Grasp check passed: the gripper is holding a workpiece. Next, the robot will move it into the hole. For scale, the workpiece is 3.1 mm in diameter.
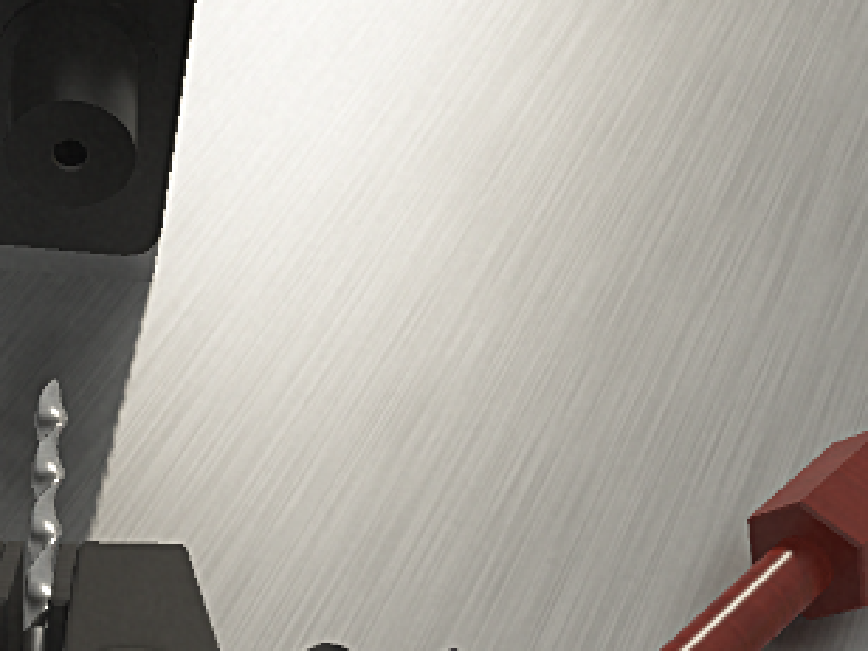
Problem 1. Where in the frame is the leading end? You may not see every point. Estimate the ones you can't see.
[52, 391]
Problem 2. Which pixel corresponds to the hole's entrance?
[70, 155]
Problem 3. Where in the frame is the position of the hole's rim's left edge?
[53, 153]
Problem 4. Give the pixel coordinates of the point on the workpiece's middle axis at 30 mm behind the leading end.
[39, 614]
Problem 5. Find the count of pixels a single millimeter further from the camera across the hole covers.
7.2
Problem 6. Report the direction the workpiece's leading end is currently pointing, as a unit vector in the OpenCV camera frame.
[0.01, -0.74, 0.67]
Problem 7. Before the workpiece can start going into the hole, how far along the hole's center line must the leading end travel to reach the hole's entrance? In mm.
35.1 mm
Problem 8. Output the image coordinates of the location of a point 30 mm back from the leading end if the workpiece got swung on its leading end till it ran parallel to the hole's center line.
[37, 636]
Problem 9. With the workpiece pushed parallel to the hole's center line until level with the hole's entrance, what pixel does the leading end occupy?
[67, 160]
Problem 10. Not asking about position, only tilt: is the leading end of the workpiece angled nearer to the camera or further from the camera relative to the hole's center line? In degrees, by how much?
Further, 6 degrees
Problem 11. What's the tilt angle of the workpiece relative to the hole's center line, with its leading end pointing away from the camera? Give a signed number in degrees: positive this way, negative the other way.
6
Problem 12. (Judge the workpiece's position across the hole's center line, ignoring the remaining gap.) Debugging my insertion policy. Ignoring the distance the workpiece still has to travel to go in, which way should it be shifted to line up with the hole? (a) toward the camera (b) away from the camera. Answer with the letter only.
a
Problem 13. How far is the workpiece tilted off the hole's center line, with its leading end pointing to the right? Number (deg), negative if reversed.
0
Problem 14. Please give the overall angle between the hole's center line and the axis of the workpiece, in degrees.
6 degrees
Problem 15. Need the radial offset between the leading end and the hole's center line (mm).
0.9 mm
